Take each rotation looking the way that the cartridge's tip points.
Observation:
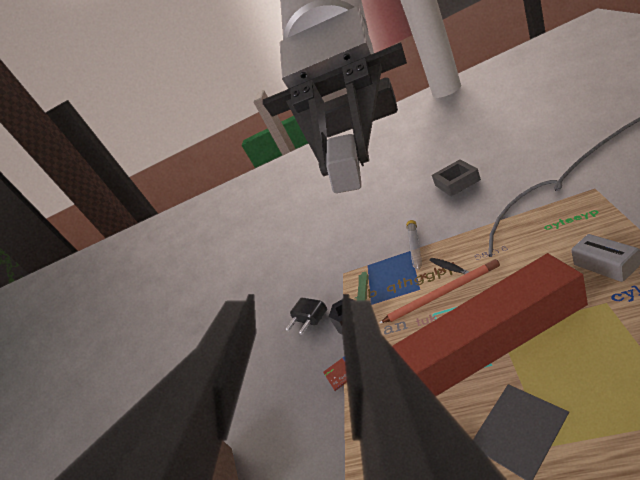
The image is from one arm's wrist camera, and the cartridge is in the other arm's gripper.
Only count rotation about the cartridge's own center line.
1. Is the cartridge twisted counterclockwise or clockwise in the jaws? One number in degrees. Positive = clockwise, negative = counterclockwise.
-10
